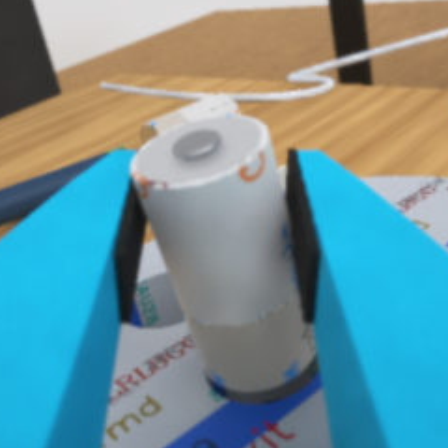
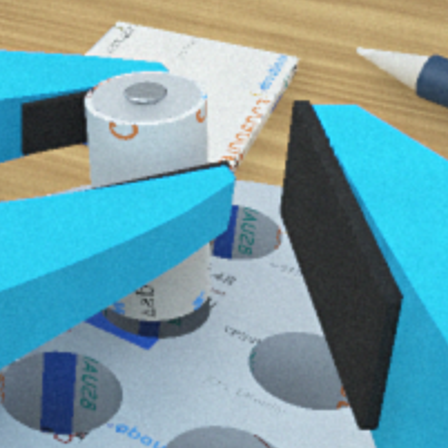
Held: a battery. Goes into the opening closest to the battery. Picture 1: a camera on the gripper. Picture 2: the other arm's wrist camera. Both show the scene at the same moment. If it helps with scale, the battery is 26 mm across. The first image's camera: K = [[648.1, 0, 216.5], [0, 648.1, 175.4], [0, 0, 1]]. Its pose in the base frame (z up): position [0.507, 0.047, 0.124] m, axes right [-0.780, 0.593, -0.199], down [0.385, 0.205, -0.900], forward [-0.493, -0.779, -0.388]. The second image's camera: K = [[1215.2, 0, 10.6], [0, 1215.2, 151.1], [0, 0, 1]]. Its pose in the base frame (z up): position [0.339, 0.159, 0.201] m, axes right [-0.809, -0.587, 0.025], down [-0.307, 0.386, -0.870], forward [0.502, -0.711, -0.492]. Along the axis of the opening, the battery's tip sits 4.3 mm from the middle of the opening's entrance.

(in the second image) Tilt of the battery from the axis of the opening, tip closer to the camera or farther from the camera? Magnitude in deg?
0.3° closer
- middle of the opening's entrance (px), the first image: (262, 360)
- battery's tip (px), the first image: (259, 345)
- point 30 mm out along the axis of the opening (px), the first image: (237, 243)
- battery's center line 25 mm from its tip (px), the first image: (231, 255)
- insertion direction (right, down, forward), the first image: [0.20, 0.90, 0.39]
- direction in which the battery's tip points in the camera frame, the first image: [0.25, 0.84, 0.48]
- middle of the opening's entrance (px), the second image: (153, 303)
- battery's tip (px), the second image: (154, 288)
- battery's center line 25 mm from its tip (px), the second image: (150, 196)
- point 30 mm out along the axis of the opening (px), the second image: (164, 194)
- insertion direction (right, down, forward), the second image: [-0.02, 0.87, 0.49]
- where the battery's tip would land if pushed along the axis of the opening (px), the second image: (153, 303)
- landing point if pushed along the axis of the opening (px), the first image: (262, 360)
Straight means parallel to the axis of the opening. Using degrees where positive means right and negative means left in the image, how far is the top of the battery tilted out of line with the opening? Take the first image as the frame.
-3.7°
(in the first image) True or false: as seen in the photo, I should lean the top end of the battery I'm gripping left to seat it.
False
